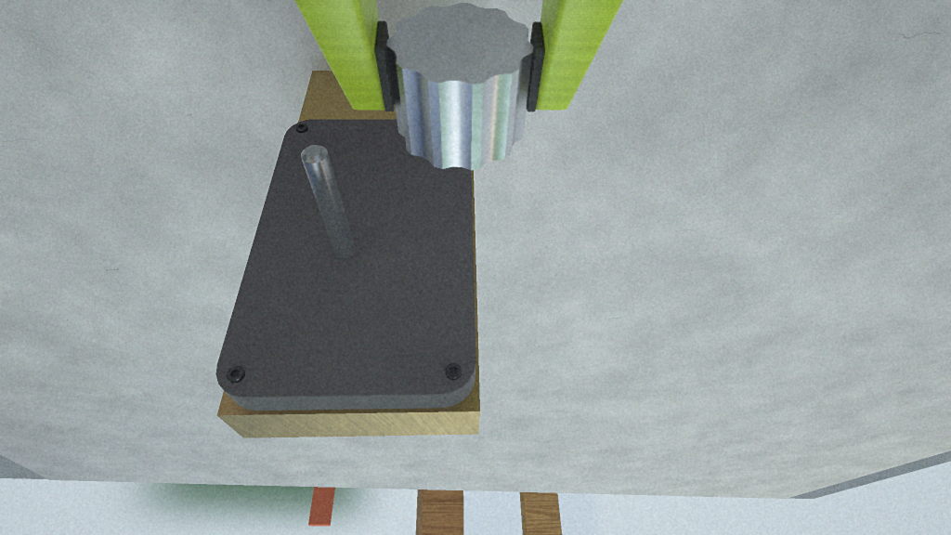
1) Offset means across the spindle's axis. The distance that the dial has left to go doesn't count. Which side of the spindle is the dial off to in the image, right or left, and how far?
Right, 32.1 mm
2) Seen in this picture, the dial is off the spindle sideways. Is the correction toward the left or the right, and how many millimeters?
Toward the left, 32.1 mm
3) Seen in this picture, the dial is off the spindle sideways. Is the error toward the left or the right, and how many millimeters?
Toward the right, 32.1 mm
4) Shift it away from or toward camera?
Away
